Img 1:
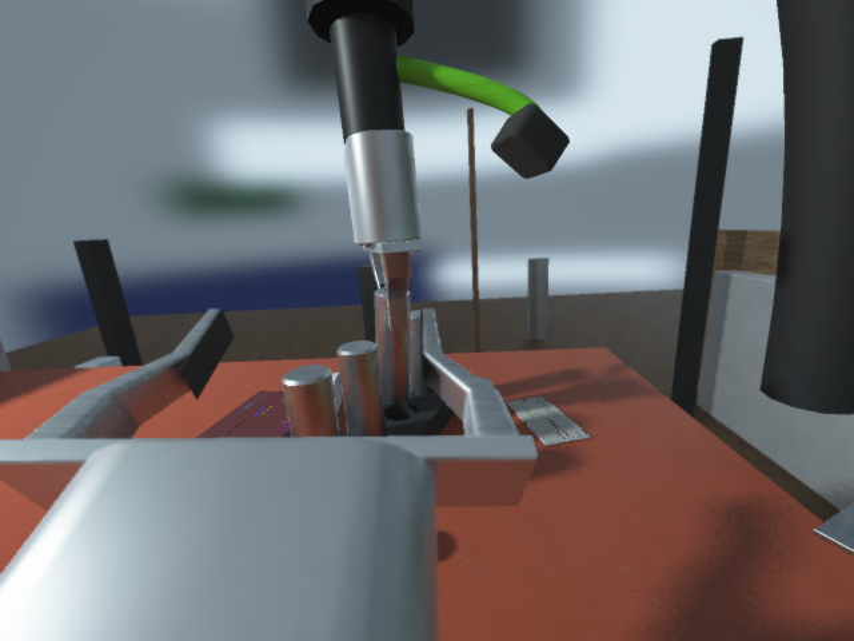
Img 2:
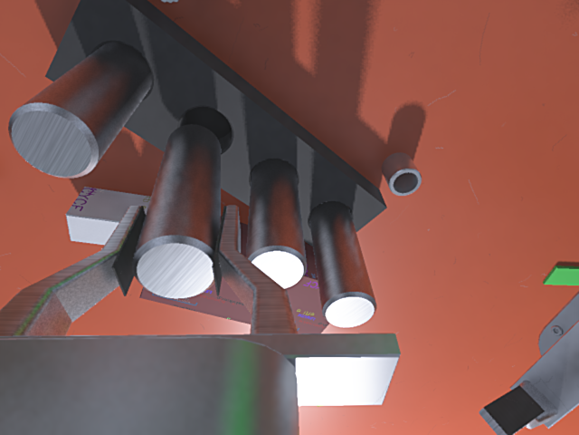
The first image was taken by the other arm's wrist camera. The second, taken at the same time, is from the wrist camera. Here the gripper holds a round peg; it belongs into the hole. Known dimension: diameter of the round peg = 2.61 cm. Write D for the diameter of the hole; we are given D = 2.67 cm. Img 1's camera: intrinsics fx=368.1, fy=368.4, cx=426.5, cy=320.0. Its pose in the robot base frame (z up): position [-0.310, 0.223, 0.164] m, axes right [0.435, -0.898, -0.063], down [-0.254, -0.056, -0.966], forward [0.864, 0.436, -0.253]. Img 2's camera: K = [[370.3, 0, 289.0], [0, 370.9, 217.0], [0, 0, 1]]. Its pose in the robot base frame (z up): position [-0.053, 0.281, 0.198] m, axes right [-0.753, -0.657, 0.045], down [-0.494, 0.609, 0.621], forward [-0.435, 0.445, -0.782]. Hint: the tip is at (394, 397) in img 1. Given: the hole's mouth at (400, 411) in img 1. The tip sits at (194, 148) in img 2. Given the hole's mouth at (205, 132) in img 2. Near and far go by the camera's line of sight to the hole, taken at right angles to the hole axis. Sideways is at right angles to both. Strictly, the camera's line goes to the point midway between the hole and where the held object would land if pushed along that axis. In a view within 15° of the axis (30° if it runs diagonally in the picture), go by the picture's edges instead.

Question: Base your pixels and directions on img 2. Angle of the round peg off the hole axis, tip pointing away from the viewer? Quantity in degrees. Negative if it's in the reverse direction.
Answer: +5
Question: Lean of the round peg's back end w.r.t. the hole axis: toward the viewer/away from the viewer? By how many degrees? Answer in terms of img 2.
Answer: 5° toward
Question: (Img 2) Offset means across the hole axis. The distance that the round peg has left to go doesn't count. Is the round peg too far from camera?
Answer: Yes
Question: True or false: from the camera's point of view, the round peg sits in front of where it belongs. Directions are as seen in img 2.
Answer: False
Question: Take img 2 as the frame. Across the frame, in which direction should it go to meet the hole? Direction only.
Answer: right
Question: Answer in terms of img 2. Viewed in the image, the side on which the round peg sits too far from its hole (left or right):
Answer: Left
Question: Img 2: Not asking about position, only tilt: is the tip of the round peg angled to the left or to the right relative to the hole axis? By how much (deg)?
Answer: 4° left
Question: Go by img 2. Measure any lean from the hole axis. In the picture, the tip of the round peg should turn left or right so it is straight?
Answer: right
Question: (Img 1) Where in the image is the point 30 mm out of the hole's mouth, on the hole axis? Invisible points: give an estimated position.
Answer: (397, 376)
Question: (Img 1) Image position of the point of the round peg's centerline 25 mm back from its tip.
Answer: (393, 370)
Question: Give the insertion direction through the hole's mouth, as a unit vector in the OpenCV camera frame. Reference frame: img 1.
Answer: [0.06, 0.97, 0.25]
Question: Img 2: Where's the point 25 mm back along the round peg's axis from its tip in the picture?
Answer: (191, 172)
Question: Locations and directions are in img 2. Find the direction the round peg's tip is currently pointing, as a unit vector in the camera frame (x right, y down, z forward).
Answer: [-0.15, -0.57, 0.81]
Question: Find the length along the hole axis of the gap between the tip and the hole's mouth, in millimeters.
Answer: 10.1
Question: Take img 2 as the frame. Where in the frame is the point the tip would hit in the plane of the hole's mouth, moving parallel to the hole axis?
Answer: (197, 139)
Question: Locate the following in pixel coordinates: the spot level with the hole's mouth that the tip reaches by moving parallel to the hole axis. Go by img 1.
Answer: (395, 409)
